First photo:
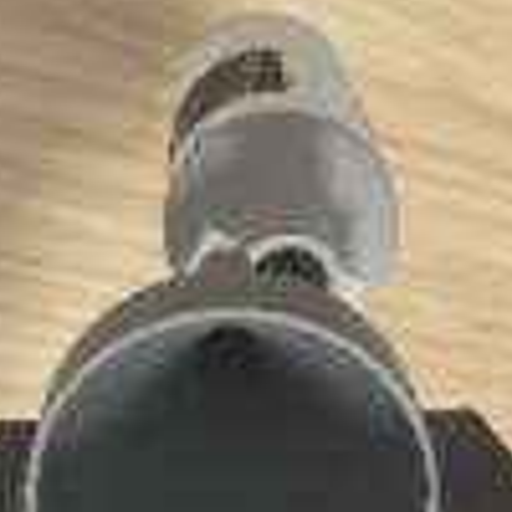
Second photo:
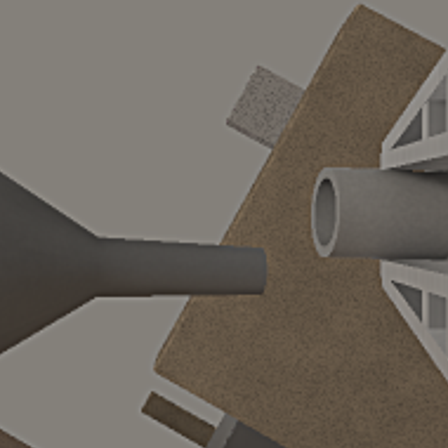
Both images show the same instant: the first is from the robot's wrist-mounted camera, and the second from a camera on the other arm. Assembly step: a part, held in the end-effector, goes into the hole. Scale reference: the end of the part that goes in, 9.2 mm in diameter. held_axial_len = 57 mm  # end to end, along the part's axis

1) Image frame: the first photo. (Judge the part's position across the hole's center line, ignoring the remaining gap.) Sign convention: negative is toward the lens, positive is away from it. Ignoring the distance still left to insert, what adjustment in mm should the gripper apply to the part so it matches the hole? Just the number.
5.5

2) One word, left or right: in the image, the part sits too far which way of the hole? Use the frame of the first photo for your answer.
left
